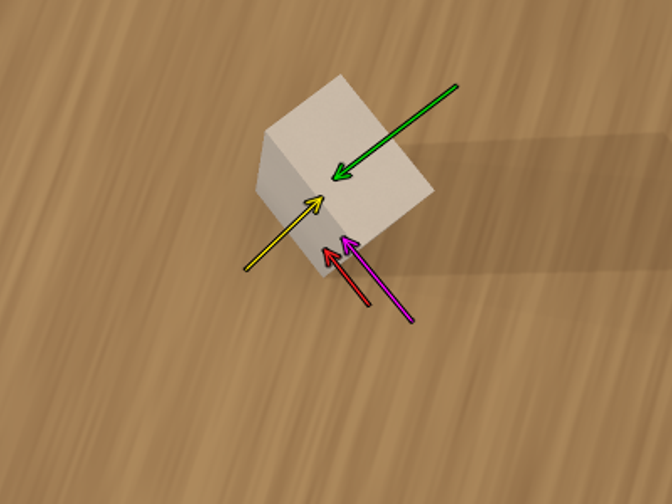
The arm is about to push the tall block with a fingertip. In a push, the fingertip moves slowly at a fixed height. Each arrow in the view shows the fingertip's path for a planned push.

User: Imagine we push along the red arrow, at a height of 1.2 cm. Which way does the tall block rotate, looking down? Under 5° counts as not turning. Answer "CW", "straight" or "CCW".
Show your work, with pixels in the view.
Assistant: The push goes from [368, 304] to [325, 250].
In the view, it goes mostly up.
The center of mass is at [330, 190]. Projected to the push's height, it's at [319, 208].
The push's line passes left of the center of mass.
Pushing up, left of the center of mass, turns it clockwise.
Answer: CW
